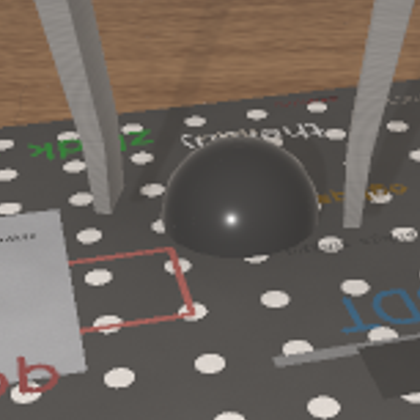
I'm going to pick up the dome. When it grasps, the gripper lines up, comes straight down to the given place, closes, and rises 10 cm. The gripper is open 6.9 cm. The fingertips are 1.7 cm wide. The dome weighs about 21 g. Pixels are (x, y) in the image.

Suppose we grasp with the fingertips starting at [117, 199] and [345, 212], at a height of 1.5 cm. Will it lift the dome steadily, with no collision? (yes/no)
no
